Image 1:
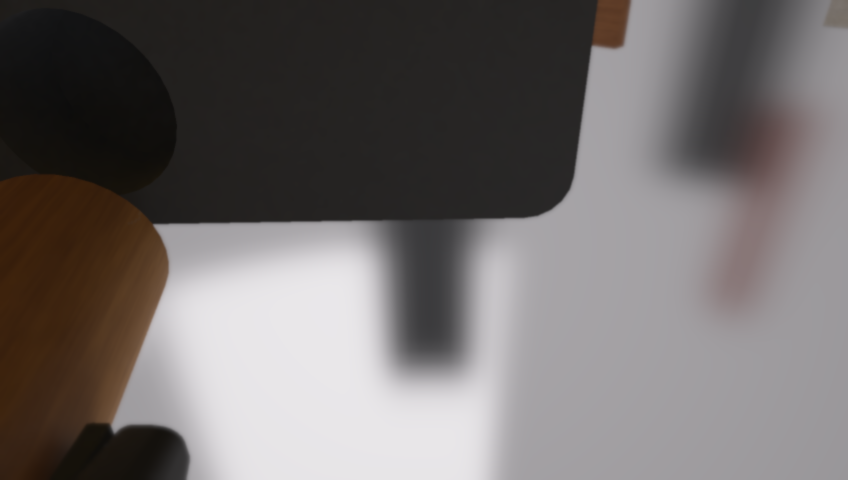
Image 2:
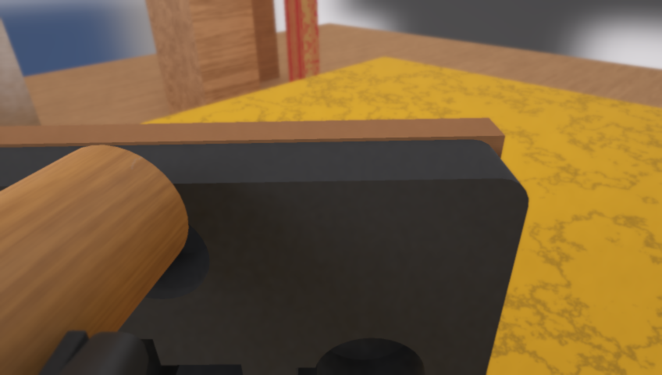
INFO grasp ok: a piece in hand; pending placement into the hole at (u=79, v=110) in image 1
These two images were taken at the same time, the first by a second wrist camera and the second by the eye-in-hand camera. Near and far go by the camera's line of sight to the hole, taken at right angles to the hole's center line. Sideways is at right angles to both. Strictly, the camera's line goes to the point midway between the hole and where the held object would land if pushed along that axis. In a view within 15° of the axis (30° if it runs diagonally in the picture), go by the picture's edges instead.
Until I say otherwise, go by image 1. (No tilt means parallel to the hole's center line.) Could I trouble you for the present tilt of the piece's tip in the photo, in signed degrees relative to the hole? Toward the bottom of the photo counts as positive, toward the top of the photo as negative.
-7°

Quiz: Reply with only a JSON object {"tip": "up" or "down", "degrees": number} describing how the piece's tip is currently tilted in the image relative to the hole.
{"tip": "up", "degrees": 7}

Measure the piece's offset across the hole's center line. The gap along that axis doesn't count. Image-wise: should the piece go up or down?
Up

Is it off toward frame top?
No

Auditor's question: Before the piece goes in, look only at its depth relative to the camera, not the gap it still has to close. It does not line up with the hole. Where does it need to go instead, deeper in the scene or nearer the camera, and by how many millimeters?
Nearer the camera, 11.9 mm

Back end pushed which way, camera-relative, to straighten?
Away from the camera.
